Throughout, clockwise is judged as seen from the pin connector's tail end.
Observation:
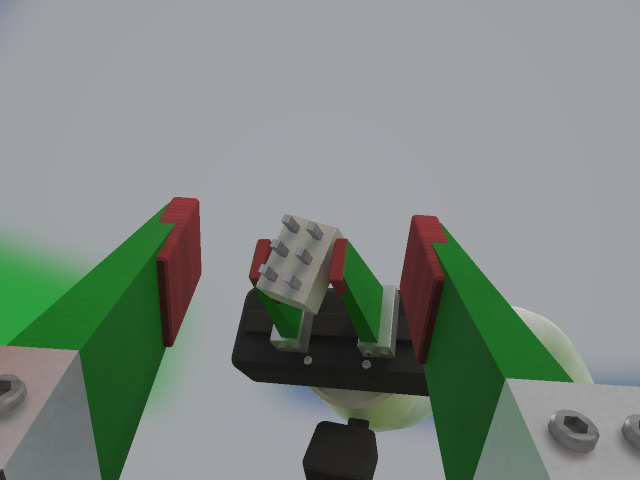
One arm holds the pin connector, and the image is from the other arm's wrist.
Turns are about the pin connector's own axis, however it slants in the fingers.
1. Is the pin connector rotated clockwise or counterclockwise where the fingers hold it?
Counterclockwise

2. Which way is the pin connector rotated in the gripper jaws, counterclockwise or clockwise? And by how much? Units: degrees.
17 deg counterclockwise
